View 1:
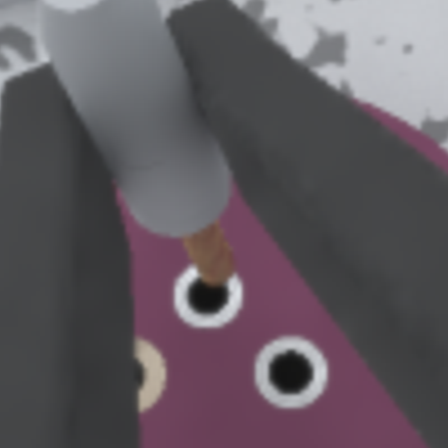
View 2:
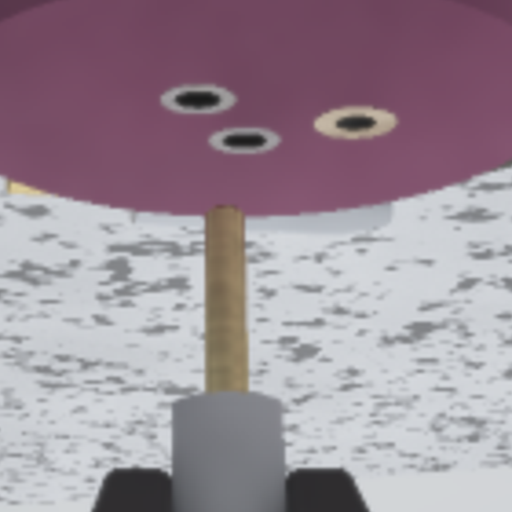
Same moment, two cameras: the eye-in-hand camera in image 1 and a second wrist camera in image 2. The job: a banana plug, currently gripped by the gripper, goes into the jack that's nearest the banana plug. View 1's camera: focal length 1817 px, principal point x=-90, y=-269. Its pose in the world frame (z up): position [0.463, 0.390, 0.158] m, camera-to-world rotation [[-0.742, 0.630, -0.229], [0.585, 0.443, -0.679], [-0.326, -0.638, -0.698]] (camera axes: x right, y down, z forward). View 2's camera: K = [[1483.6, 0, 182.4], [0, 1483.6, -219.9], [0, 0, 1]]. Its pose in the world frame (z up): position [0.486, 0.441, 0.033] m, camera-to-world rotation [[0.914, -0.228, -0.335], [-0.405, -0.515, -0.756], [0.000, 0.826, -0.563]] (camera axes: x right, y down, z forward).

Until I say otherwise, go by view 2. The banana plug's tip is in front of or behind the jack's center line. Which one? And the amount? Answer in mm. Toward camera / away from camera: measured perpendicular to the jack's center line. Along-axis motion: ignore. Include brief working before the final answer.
View 2: tip at x=224, y=209, jack at x=244, y=140
View 1: tip at x=217, y=268, jack at x=208, y=294
Let g be the gap along the axis, d the offset away from view 2's camera, and s the offset to the right in view 2
s ≈ -2.1 mm
In view 2 it looks 6.5 mm out along the axis: 0.94 g + 0.35 d = 6.5
In view 1 it looks 1.8 mm out along the axis: 0.45 g + 0.89 d + 0.04 s = 1.8
Solving: g = 7.5 mm, d = -1.7 mm
=> in front, 1.7 mm

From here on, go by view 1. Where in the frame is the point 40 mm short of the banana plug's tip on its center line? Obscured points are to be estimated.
x=120, y=66

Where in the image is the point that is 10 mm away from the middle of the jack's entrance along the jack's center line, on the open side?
x=187, y=253

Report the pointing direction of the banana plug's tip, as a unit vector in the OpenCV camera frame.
[0.33, 0.64, 0.70]

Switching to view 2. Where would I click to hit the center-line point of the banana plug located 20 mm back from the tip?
x=227, y=427

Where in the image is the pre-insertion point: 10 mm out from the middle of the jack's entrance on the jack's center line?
x=246, y=238

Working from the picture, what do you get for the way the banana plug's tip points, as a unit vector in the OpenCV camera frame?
[0.00, -0.83, 0.56]

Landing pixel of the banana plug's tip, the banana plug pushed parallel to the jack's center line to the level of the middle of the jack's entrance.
x=223, y=134

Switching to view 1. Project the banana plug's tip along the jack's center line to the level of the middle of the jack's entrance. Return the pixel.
x=233, y=300

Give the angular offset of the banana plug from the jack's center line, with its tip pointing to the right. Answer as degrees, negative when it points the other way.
0

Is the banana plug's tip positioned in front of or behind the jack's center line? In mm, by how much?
in front, 1.7 mm
